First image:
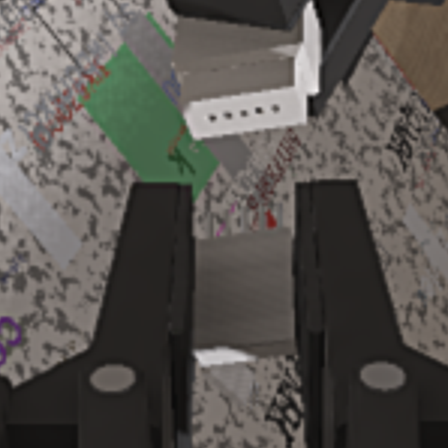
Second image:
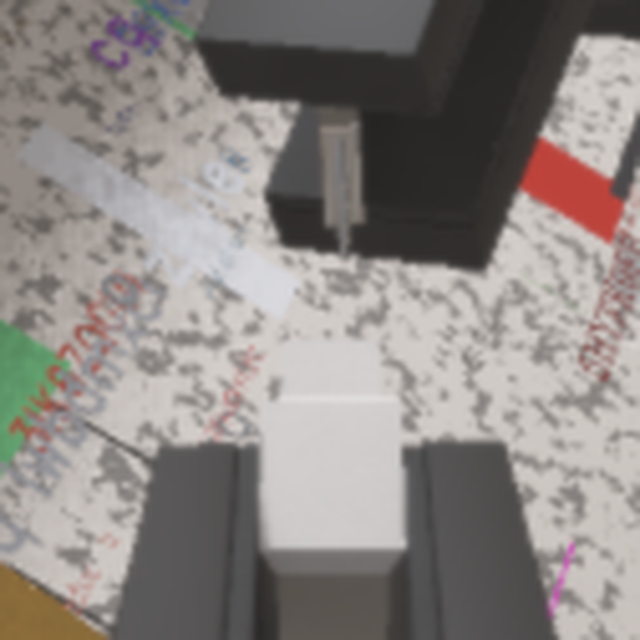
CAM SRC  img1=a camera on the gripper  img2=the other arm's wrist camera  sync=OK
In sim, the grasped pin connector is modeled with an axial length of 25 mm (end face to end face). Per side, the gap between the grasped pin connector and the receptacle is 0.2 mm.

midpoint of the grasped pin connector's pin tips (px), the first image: (244, 208)
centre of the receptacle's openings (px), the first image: (242, 113)
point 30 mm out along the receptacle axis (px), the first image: (231, 265)
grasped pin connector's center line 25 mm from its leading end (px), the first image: (246, 354)
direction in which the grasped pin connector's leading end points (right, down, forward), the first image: [0.02, -0.73, 0.68]
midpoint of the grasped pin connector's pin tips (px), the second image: (343, 223)
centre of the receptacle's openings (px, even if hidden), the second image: (330, 410)
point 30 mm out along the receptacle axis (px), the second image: (328, 168)
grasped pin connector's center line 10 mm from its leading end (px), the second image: (340, 143)
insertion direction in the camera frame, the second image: [-0.01, 0.76, -0.66]
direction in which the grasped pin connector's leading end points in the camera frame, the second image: [0.01, 0.79, -0.61]
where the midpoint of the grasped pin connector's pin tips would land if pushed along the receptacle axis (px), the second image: (346, 397)
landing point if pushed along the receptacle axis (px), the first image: (251, 106)
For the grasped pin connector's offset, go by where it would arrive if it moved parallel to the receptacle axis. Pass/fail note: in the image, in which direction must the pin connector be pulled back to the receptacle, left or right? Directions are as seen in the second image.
Left
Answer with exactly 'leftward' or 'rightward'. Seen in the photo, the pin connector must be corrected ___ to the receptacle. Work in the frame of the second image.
leftward
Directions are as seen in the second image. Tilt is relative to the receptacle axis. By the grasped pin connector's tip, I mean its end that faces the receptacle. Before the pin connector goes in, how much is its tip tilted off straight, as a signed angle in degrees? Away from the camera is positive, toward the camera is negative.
+4°
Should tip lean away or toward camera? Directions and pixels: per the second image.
toward
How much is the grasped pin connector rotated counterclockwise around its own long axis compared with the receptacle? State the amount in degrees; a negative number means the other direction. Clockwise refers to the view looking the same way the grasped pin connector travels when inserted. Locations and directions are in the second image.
-2
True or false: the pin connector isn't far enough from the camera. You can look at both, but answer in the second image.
True
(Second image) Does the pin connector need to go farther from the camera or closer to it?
Farther from the camera, by 1.8 mm.
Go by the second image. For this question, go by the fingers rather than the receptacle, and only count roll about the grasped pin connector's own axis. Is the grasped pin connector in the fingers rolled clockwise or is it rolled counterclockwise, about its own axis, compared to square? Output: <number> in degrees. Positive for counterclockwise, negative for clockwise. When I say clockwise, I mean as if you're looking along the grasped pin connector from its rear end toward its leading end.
12
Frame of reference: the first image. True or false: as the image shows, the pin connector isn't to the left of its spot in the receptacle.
True
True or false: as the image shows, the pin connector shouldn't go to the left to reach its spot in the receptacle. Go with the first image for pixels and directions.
False
